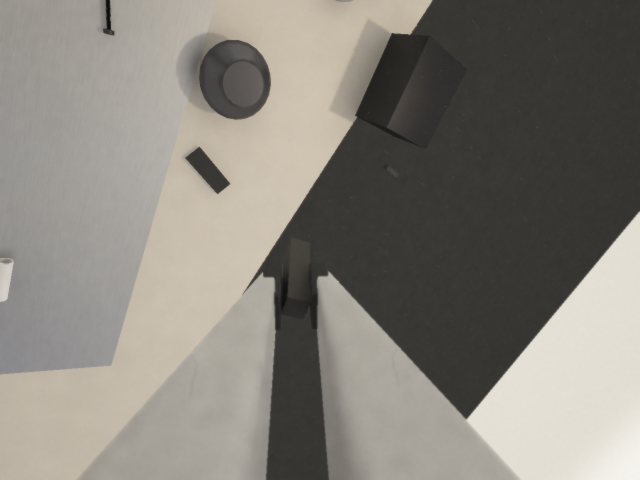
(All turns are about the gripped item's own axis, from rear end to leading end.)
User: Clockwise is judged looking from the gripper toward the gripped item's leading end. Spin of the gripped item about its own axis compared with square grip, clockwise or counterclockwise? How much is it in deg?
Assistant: 19° clockwise
